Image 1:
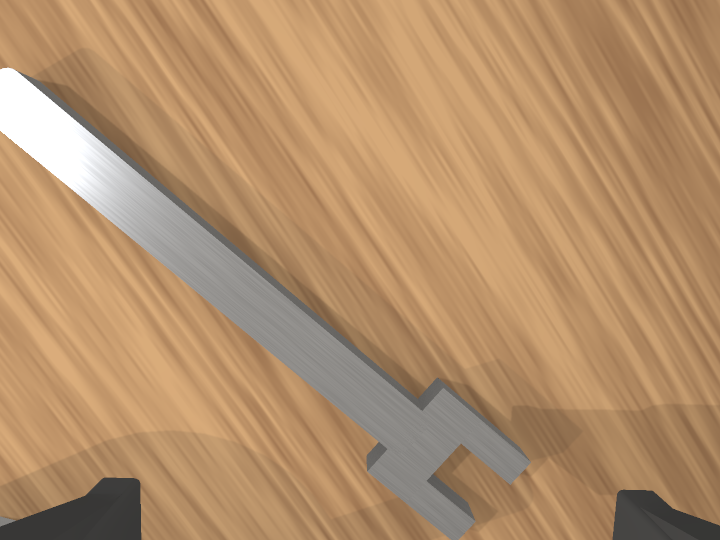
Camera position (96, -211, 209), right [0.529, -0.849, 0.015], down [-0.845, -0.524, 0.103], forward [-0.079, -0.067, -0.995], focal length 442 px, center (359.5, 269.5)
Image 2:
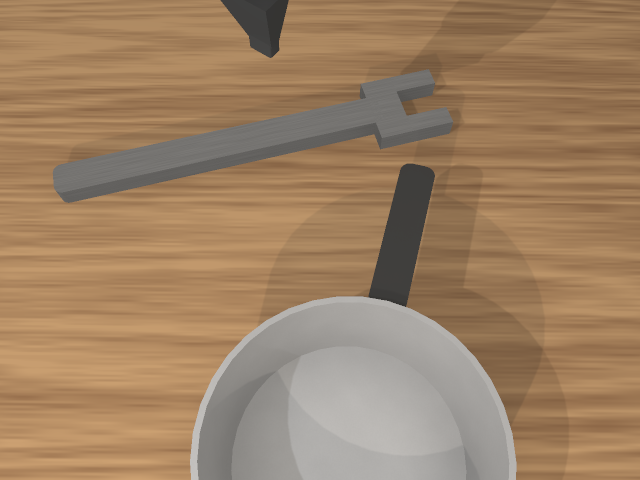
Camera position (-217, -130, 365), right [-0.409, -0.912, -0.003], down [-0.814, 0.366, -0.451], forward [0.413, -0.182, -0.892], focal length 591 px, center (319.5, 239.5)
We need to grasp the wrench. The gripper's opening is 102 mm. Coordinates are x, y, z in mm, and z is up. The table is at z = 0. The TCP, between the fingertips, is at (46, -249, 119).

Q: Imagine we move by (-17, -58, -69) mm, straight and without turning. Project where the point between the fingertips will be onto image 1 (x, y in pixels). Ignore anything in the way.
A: (473, 507)

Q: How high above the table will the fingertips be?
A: 51 mm

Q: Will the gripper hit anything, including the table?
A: No

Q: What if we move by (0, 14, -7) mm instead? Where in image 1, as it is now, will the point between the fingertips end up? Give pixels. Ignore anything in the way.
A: (325, 467)

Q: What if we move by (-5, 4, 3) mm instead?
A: (350, 535)

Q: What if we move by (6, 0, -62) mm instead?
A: (378, 387)

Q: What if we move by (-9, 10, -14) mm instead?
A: (322, 490)

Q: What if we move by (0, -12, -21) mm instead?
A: (413, 485)

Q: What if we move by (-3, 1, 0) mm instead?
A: (369, 527)
